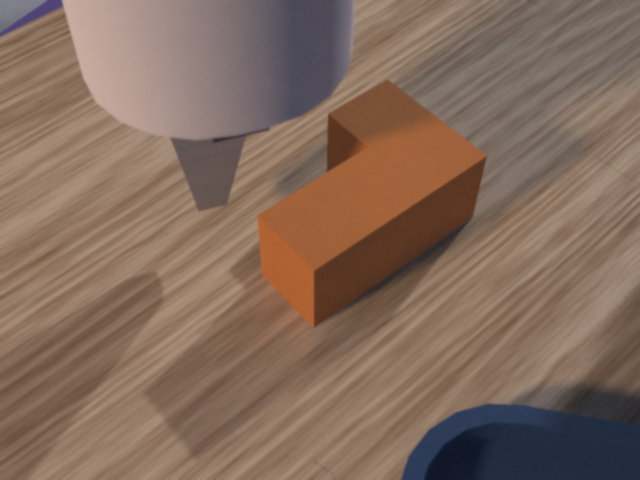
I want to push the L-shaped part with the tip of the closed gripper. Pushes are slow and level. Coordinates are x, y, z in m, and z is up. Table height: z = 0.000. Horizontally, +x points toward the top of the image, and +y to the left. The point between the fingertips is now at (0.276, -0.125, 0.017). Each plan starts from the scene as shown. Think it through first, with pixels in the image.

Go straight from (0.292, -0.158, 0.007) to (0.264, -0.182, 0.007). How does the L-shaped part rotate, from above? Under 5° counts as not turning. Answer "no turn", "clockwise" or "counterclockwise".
Center of mass: (373, 199)
Path: (310, 179) to (383, 246)
Looking along the push, its line passes 0.006 m right of the center of mass.
Pushing on the right turns it counterclockwise.
Answer: counterclockwise

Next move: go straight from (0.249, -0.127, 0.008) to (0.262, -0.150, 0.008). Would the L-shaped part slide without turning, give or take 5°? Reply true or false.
Center of mass: (373, 199)
Path: (209, 279) to (286, 246)
Looking along the push, its line passes 0.001 m left of the center of mass.
That leaves almost no lever to turn it.
Answer: true
